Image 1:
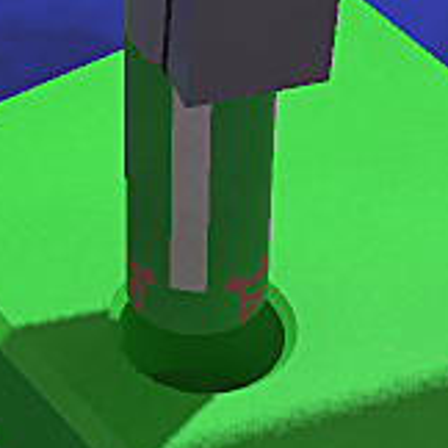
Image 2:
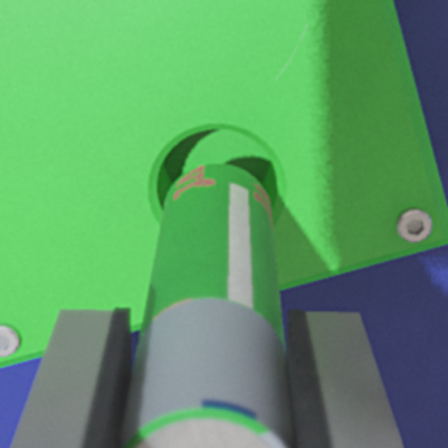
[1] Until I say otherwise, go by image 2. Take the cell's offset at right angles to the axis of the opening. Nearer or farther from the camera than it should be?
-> farther
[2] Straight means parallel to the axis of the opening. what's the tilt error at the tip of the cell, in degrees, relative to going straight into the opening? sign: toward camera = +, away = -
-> +3°
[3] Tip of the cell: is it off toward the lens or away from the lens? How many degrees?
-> Toward the lens, 3°
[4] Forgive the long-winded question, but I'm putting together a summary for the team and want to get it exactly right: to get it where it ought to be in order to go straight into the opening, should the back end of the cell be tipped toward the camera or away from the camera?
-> Toward
